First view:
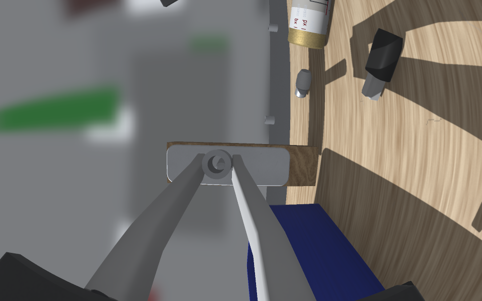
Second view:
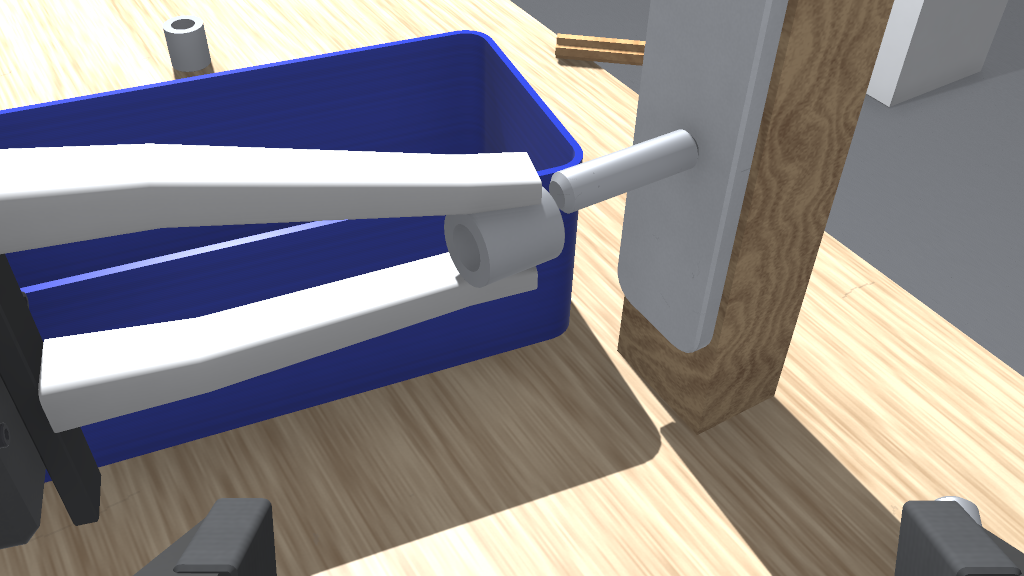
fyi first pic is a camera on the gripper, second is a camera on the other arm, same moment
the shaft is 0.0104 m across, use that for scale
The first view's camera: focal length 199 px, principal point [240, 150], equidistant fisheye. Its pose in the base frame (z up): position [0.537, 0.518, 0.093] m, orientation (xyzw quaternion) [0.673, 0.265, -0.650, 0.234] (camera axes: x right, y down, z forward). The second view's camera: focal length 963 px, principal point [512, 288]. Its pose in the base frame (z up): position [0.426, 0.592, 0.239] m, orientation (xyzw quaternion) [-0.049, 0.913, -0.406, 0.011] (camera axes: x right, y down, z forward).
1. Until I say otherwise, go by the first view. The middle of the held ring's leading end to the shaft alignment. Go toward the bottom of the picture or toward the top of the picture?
down
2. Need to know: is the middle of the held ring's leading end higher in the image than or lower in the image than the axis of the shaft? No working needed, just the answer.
higher
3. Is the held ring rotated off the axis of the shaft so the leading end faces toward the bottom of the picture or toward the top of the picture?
down
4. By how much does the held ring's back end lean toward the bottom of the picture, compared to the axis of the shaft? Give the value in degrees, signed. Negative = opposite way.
-3
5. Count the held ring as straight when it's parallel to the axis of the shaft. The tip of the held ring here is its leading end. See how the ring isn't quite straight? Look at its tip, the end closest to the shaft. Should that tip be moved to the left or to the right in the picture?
Left
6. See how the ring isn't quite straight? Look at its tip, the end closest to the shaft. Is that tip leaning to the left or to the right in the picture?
Right
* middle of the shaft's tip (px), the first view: [221, 169]
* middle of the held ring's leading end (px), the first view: [219, 162]
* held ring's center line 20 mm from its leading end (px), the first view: [216, 164]
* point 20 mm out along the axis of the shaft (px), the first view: [219, 174]
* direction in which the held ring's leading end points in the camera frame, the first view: [0.00, -0.01, 1.00]
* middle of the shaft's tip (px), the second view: [556, 194]
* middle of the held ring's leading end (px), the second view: [541, 220]
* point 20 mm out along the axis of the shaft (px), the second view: [484, 220]
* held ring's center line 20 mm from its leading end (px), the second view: [468, 247]
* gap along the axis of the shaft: 9 mm
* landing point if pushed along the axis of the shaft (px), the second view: [573, 208]
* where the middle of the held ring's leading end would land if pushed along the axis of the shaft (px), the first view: [220, 160]
